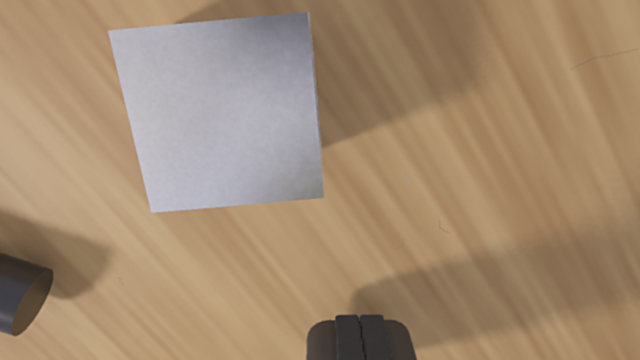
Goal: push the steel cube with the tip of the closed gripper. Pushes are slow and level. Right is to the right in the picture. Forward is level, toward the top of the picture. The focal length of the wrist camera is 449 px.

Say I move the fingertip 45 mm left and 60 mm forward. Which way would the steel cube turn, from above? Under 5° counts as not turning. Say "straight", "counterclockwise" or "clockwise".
clockwise
